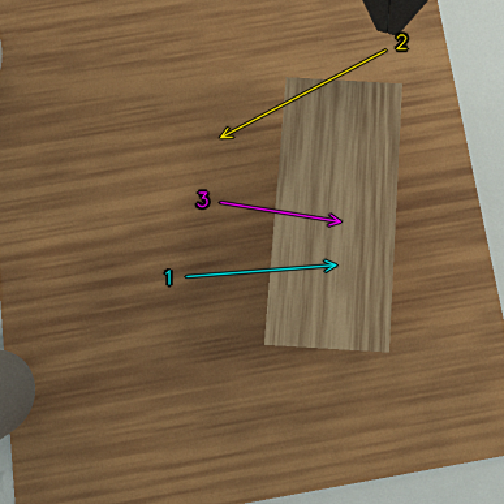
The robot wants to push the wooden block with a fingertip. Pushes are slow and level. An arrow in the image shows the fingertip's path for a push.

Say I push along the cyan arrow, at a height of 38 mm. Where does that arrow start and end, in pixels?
From (186, 276) to (335, 265)

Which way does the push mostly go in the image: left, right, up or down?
right

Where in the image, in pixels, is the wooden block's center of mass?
(338, 217)

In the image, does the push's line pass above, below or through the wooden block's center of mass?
Below it

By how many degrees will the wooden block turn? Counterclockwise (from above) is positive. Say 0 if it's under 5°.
29
